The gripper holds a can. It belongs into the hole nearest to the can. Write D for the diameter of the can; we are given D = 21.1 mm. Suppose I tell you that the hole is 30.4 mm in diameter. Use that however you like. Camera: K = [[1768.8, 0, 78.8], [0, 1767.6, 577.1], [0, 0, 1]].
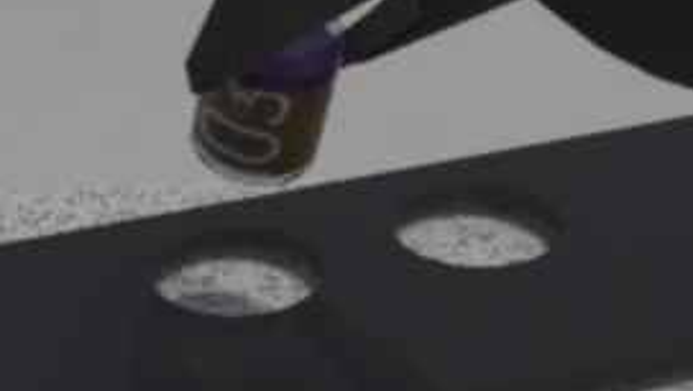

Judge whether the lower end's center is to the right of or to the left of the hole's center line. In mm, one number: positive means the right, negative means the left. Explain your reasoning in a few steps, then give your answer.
Lower end at (251, 150), hole at (236, 269)
Gap along the axis ≈ 25.1 mm
Pushed straight in, it lands at (251, 282)
Its miss has a component of 14.7 px to the right
Scale that way ≈ 5.72 px/mm
Offset = 14.7 / 5.72 = 2.6 mm
Final answer: +2.6

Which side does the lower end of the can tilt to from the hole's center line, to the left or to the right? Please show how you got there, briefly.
Lower end at (251, 150)
10 mm back along its center line: (262, 103)
If it were straight, that would be at (252, 93)
The difference has a component of 10.2 px to the right
At about 6.23 px/mm, that's 10.2 / 6.23 = 1.6 mm
Its back end leans asin(1.6 / 10) = 9° that way, so its lower end points to the left
Final answer: Left

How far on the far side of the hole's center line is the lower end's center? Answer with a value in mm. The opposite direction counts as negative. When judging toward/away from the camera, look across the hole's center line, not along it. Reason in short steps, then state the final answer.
Lower end at (251, 150), hole at (236, 269)
Gap along the axis ≈ 25.1 mm
Pushed straight in, it lands at (251, 282)
Its miss has a component of 12.9 px nearer to the camera
Scale that way ≈ 2.94 px/mm
Offset = 12.9 / 2.94 = 4.4 mm
Final answer: -4.4

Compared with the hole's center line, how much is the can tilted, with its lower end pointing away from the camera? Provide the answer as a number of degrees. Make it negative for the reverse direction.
+15

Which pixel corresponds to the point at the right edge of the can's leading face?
(302, 155)

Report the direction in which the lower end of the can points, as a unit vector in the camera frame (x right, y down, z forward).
[-0.09, 0.55, 0.83]

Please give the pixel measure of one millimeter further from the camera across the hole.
2.9
